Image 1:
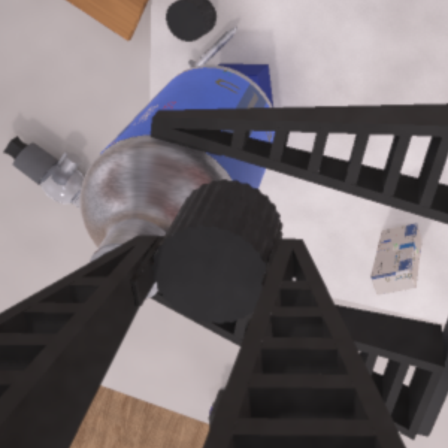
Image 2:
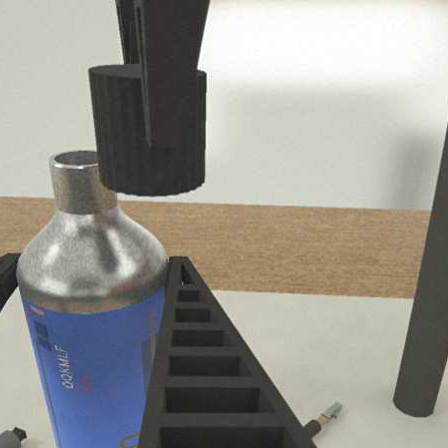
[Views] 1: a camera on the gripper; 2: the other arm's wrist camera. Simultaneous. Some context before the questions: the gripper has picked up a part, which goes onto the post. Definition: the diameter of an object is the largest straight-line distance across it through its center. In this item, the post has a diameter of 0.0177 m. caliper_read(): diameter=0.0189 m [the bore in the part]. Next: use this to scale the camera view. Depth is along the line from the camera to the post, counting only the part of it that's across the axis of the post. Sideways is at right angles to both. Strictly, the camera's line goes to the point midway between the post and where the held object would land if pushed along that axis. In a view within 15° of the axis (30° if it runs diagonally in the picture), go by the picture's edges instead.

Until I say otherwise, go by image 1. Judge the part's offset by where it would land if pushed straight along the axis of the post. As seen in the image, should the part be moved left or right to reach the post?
Left
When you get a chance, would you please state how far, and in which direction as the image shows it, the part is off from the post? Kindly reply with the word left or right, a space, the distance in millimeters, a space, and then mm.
right 17.0 mm
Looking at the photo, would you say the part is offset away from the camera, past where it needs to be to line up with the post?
No
